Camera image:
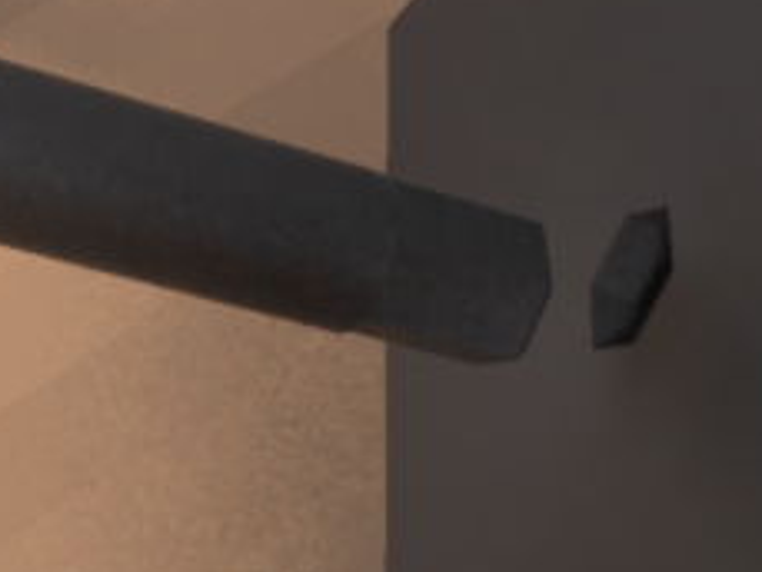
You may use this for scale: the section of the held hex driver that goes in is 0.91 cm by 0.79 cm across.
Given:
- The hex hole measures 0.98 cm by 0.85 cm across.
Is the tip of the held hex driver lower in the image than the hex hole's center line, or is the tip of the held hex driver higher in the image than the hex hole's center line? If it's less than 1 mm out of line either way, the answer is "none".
Lower
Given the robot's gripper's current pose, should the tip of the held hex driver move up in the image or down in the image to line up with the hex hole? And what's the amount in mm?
Up, 3.3 mm
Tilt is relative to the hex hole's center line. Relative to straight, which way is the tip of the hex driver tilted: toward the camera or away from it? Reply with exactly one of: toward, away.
away
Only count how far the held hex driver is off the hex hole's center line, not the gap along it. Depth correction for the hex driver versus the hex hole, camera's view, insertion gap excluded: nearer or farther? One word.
farther
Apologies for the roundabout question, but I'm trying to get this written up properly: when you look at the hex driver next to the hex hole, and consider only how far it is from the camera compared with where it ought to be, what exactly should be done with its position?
Move it farther from the camera
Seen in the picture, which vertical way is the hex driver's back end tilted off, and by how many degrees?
Down, 4°
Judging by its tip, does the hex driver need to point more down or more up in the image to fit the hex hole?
down
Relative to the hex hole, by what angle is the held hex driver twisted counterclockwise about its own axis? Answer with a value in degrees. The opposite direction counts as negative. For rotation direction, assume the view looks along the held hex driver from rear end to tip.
0
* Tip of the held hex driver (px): (517, 297)
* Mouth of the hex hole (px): (630, 278)
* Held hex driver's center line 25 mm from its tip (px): (95, 179)
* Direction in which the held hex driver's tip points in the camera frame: [0.80, 0.24, 0.55]
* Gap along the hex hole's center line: 8.0 mm
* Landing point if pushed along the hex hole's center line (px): (637, 341)
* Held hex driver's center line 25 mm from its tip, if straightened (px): (101, 144)
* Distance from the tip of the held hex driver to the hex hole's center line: 4.9 mm
